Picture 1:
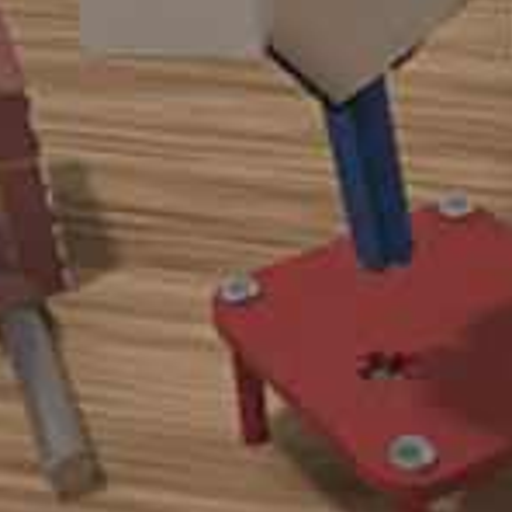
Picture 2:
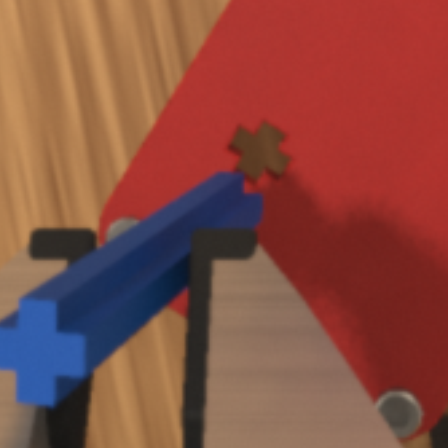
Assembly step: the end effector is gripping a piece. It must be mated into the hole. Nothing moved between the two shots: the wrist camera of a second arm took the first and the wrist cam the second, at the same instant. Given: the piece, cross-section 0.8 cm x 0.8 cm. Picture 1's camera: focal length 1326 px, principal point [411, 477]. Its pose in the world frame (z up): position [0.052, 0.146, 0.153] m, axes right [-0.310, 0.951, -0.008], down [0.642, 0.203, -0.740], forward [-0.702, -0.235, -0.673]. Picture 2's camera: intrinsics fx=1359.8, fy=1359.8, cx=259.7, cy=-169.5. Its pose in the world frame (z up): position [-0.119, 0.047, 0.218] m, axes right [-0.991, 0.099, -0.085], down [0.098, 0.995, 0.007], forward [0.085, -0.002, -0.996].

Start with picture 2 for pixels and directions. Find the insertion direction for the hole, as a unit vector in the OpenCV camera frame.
[0.09, -0.01, 1.00]

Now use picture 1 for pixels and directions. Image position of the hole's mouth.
[386, 366]

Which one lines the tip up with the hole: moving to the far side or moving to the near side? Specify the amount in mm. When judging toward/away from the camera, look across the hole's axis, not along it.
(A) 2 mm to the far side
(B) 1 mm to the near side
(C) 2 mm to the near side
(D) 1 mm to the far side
A

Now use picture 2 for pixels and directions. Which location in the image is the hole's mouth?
[259, 154]

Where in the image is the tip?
[230, 205]

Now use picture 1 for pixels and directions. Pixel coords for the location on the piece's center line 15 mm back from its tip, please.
[367, 165]

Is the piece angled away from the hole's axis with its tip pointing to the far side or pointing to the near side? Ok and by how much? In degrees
5 deg to the far side

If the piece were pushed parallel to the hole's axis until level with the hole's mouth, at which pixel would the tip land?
[388, 374]

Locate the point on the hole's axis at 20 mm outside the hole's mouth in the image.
[383, 253]

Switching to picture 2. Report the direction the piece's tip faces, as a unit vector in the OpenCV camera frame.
[0.23, 0.08, 0.97]

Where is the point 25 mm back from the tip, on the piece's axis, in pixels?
[172, 249]

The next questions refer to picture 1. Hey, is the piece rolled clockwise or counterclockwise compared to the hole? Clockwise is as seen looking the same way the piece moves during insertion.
counterclockwise

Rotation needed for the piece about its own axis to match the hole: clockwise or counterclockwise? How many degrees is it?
31 deg clockwise

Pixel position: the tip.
[385, 255]

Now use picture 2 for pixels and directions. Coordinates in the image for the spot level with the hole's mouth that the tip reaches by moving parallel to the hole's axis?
[246, 163]

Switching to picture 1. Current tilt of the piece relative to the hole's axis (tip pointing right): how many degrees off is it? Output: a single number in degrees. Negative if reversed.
8

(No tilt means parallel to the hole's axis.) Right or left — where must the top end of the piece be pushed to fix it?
It must be pushed to the right.

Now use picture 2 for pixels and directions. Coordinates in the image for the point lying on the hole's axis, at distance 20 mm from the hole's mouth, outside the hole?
[245, 194]
